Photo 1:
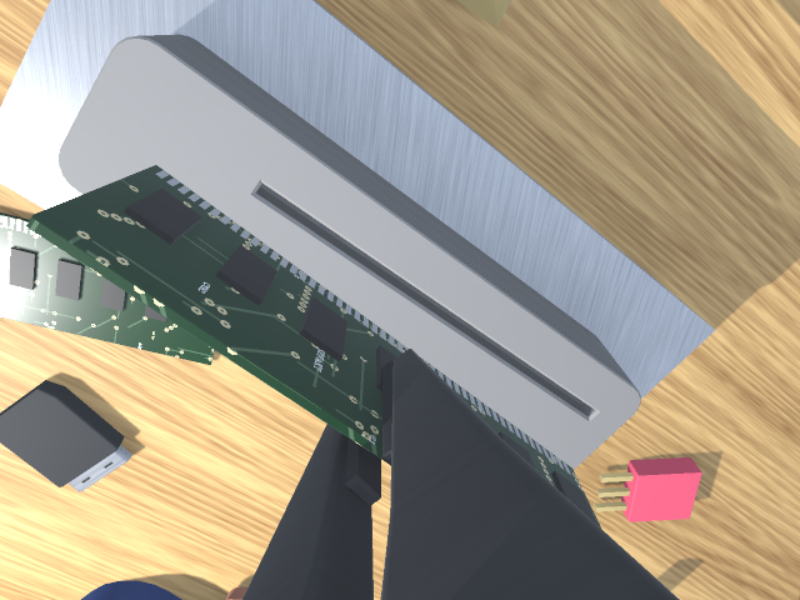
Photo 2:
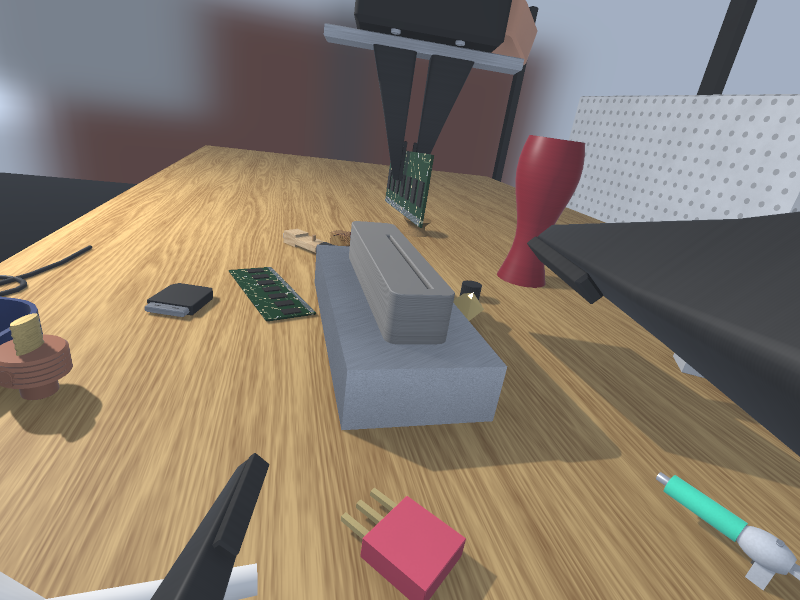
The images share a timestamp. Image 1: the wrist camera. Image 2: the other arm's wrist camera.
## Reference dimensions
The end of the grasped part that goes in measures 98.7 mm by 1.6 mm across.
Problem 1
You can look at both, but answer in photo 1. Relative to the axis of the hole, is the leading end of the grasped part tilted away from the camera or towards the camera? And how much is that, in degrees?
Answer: 4.0 degrees away

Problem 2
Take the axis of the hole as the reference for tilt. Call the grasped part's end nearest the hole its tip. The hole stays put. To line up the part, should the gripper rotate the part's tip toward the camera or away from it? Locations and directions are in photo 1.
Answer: Rotate the tip 4.0° toward the camera.

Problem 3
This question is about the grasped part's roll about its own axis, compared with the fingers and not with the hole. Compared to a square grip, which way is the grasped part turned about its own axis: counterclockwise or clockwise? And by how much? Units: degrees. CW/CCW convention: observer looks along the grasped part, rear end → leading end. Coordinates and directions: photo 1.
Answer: 10.4 degrees counterclockwise

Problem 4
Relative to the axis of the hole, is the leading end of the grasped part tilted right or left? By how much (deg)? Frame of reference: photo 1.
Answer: 1.0 degrees right

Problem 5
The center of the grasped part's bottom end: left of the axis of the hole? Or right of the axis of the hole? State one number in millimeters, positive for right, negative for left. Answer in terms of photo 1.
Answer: -12.8

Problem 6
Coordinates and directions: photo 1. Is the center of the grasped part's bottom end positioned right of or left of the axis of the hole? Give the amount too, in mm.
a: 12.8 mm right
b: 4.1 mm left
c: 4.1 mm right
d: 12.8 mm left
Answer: d

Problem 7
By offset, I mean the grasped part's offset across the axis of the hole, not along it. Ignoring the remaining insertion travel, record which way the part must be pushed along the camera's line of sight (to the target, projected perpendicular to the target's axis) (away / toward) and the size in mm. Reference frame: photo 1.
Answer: Away, 10.3 mm

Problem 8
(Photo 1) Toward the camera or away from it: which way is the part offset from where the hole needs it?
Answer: Toward

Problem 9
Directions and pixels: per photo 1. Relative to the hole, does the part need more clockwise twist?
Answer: No.

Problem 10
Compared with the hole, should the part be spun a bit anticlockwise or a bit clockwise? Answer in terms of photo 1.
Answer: anticlockwise
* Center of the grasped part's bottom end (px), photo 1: [386, 336]
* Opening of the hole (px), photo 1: [444, 314]
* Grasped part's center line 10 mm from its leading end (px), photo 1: [386, 361]
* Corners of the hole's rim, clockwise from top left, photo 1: [268, 188], [592, 409], [585, 415], [262, 198]
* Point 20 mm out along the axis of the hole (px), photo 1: [457, 359]
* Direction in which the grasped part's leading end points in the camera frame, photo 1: [-0.03, -0.37, 0.93]
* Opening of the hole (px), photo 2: [405, 257]
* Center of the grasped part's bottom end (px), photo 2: [400, 212]
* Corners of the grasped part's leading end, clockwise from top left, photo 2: [385, 201], [387, 202], [420, 227], [418, 226]
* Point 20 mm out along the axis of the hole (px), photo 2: [410, 225]
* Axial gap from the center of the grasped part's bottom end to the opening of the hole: 23.8 mm
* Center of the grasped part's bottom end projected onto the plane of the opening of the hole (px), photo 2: [395, 248]
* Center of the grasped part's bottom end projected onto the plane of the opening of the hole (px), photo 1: [382, 285]
